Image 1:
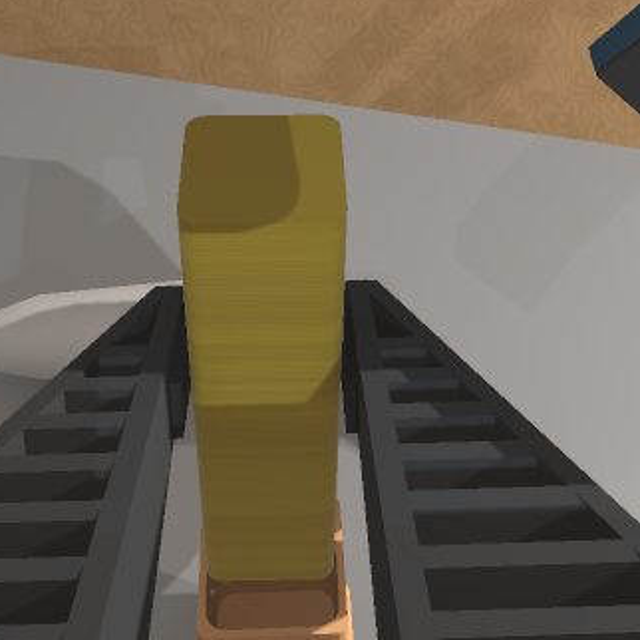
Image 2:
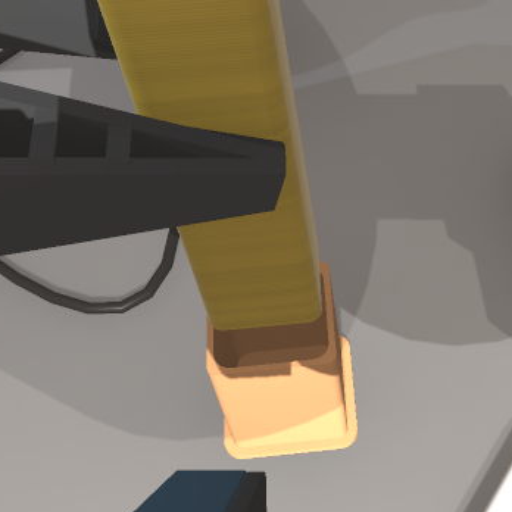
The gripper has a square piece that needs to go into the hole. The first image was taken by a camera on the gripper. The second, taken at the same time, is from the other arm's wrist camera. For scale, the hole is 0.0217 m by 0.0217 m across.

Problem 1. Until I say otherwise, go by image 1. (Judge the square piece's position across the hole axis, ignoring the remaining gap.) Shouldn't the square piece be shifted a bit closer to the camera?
Yes
